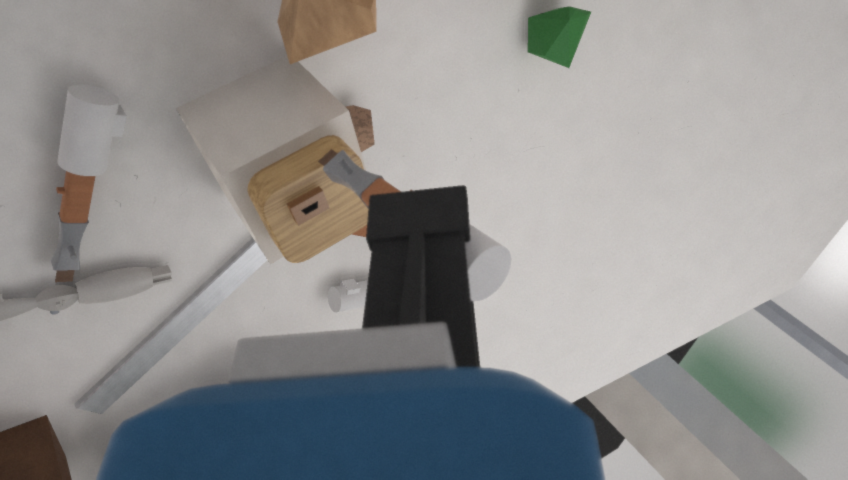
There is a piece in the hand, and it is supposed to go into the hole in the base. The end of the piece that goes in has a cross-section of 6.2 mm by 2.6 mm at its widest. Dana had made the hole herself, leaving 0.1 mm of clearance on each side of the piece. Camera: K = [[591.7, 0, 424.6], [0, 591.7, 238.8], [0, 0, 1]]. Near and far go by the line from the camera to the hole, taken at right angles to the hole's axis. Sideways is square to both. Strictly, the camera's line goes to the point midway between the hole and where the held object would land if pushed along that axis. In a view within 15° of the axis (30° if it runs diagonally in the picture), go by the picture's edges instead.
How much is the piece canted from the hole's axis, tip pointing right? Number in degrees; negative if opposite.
-6.9

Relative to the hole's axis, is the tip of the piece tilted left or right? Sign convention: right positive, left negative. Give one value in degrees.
-6.9

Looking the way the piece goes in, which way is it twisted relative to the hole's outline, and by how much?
Counterclockwise, 13.1°

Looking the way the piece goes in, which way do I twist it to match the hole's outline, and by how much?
Clockwise, 13.1°

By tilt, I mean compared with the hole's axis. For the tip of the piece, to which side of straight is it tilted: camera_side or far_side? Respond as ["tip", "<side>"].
["tip", "far_side"]

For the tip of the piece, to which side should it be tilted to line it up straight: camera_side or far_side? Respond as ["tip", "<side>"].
["tip", "camera_side"]

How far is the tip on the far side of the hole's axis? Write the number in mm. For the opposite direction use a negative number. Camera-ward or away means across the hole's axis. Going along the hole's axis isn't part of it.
-14.3

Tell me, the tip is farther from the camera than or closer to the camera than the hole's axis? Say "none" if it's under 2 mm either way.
Closer

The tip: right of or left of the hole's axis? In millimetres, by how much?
Right, 15.3 mm

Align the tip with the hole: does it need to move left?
Yes

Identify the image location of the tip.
(326, 157)

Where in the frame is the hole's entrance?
(310, 208)

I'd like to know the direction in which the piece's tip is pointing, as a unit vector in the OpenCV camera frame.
[-0.59, -0.44, 0.67]

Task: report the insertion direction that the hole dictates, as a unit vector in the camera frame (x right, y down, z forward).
[-0.56, -0.59, 0.58]

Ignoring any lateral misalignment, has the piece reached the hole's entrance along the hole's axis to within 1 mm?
Yes

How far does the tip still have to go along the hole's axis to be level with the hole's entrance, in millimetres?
0.6 mm

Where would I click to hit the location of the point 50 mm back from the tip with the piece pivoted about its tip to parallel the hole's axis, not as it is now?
(406, 247)

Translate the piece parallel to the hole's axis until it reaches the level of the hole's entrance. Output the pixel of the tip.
(325, 156)

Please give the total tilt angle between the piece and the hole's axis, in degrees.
10.5 degrees
